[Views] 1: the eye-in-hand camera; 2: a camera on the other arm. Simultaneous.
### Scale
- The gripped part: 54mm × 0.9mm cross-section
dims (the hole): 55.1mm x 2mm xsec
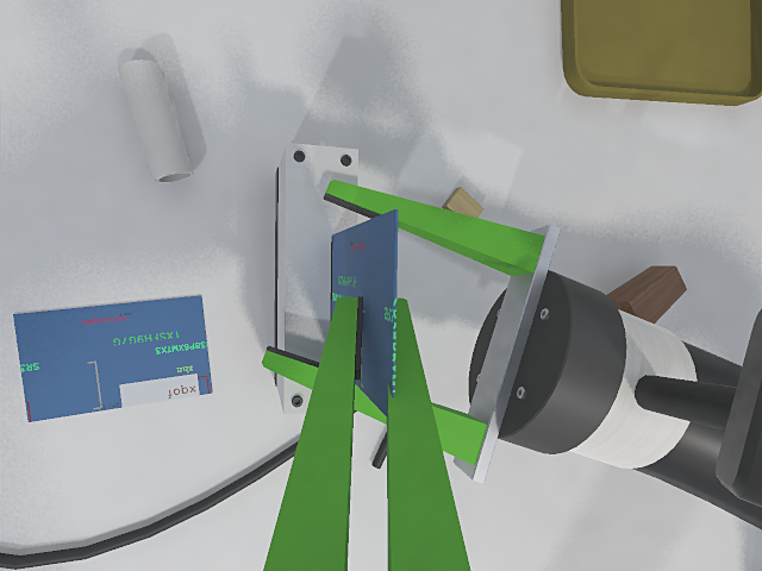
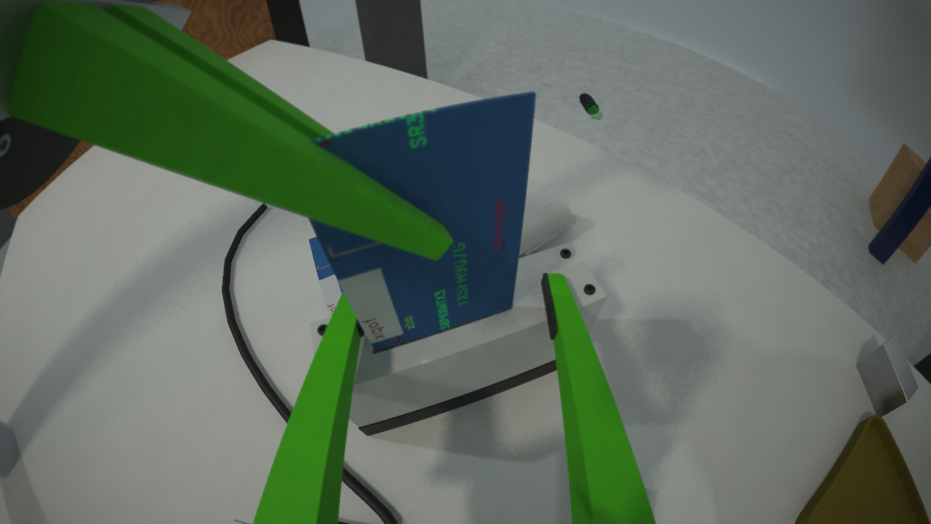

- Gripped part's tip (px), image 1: (332, 296)
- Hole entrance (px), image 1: (332, 297)
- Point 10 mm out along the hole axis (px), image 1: (337, 299)
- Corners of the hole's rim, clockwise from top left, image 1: (331, 235), (335, 235), (334, 359), (329, 359)
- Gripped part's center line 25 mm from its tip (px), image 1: (344, 300)
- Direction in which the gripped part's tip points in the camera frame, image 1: [-0.29, -0.03, 0.96]
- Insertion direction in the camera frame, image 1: [-0.29, -0.04, 0.96]
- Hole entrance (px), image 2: (443, 329)
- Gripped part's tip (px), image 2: (444, 328)
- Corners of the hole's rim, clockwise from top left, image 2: (372, 349), (509, 304), (512, 308), (374, 354)
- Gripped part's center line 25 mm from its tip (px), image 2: (438, 290)
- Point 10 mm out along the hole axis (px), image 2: (441, 316)
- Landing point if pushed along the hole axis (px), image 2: (444, 329)
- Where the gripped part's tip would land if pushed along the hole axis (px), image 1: (332, 296)

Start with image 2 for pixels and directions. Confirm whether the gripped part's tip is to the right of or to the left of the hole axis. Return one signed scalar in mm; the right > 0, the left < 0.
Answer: 0.5

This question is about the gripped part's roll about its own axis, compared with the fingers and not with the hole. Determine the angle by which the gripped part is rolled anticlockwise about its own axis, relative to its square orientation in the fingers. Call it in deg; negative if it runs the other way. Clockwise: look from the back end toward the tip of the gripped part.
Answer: 0.1

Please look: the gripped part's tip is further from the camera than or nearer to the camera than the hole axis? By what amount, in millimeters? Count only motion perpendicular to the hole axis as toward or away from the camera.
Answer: Further, 0.1 mm

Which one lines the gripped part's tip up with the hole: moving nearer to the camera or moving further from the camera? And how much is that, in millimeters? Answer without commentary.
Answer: Nearer, 0.1 mm

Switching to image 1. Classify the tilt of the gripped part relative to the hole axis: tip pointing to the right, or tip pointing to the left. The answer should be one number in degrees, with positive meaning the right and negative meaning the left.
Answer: 0.0
